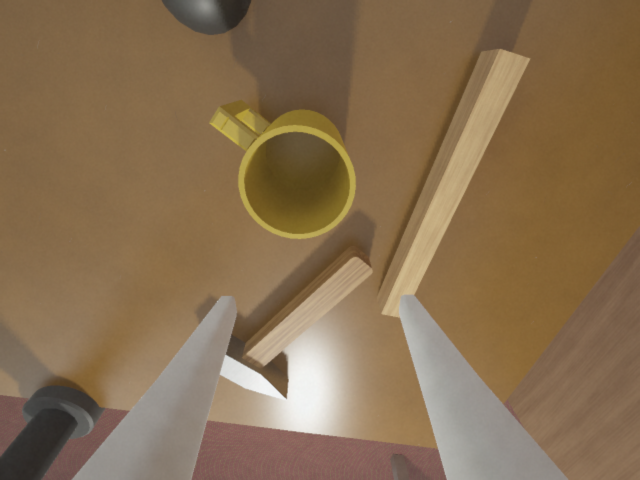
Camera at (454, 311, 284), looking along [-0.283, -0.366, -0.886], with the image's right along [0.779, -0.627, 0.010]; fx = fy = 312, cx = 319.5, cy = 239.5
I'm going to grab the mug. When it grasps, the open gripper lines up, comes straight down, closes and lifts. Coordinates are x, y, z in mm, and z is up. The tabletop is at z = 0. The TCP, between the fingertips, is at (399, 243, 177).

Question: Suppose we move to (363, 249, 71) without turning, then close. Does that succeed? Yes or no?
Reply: No

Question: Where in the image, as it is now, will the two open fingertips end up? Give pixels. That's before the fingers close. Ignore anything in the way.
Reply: (228, 233) and (322, 233)

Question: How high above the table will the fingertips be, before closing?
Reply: 71 mm

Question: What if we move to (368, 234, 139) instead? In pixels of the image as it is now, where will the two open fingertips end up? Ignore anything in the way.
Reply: (224, 299) and (346, 298)

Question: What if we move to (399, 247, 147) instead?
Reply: (242, 262) and (381, 261)

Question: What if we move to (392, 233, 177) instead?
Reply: (240, 325) and (397, 324)

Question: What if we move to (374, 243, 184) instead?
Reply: (191, 344) and (355, 342)

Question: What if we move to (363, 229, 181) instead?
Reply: (201, 366) and (351, 364)

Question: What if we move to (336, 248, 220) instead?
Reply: (73, 462) and (271, 460)

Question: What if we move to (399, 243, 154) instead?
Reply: (246, 274) and (388, 273)

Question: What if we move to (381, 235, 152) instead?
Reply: (233, 301) and (367, 300)
